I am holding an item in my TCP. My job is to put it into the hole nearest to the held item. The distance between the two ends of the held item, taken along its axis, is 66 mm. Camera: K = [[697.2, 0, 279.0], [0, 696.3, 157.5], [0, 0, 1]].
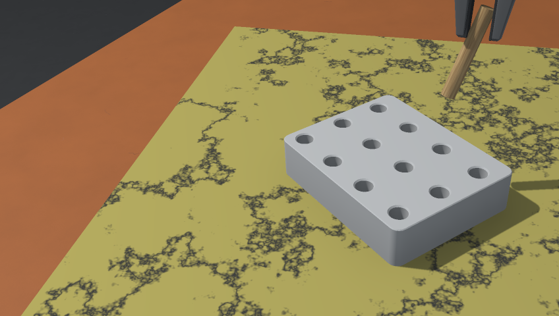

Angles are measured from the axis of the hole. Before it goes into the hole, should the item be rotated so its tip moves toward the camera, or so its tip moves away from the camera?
It should be rotated so its tip moves away from the camera.
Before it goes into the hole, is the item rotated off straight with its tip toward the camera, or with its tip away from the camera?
It's rotated with its tip toward the camera.
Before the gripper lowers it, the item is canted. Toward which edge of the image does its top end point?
Right
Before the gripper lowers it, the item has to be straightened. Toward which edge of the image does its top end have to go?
Left
